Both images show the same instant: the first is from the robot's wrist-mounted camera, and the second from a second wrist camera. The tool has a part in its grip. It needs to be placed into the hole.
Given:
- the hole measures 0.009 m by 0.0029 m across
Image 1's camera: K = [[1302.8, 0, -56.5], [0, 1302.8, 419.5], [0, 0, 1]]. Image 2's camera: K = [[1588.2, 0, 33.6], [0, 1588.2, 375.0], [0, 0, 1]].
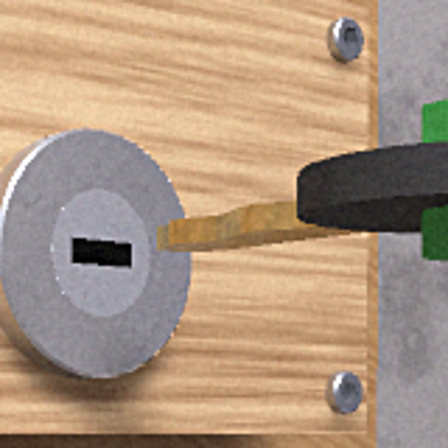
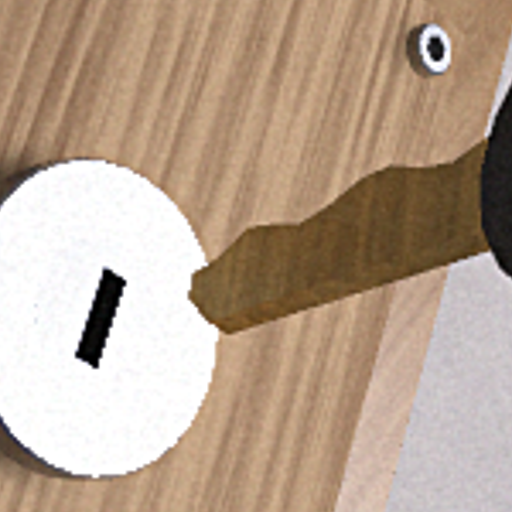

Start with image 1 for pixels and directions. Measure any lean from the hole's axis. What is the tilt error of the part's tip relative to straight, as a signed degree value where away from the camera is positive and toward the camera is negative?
+9°

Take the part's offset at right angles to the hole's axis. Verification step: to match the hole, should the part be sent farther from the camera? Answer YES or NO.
YES
